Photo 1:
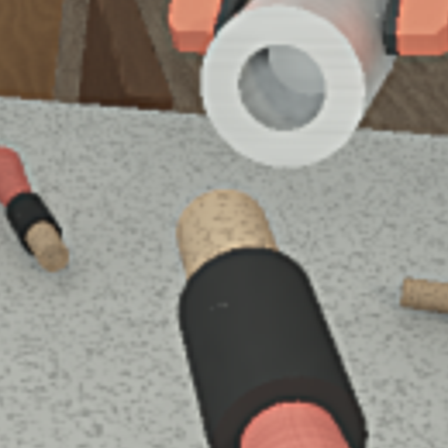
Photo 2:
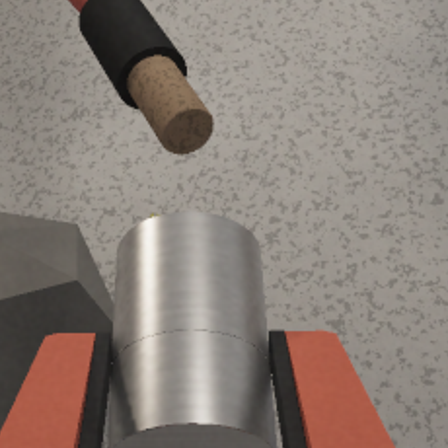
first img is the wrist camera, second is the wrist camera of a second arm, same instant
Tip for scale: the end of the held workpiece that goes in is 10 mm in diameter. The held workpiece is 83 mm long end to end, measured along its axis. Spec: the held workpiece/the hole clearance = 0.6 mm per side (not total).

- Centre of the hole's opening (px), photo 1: (282, 87)
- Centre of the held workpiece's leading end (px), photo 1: (221, 228)
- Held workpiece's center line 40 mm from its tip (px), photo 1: (287, 436)
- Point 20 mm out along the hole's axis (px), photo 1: (245, 134)
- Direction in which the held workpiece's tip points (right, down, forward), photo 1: [-0.17, -0.43, 0.89]
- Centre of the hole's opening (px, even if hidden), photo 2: (188, 256)
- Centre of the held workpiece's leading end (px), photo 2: (188, 132)
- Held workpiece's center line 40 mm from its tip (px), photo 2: (113, 19)
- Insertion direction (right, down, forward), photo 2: [-0.01, 0.71, -0.70]
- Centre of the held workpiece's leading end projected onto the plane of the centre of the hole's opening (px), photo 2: (191, 285)
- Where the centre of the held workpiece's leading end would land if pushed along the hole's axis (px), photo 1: (281, 144)

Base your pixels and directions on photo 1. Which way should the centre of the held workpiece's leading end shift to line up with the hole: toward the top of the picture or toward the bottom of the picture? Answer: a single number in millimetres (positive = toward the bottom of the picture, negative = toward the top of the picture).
-7

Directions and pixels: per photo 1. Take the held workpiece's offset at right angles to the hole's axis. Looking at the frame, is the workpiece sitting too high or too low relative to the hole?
Too low

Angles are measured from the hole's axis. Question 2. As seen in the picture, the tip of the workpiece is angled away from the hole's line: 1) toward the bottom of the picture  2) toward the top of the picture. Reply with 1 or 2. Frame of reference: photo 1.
2

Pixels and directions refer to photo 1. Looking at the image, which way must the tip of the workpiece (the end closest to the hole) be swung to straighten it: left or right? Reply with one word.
right
